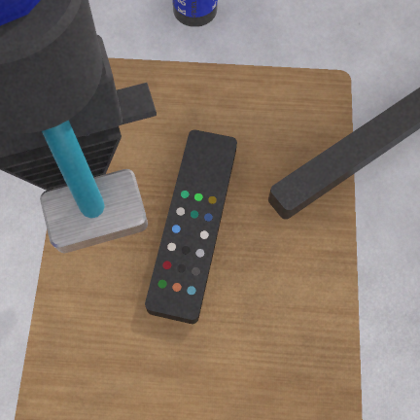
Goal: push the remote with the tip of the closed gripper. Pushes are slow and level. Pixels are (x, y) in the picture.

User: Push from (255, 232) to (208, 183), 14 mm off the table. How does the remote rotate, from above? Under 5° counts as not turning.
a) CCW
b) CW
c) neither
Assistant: a
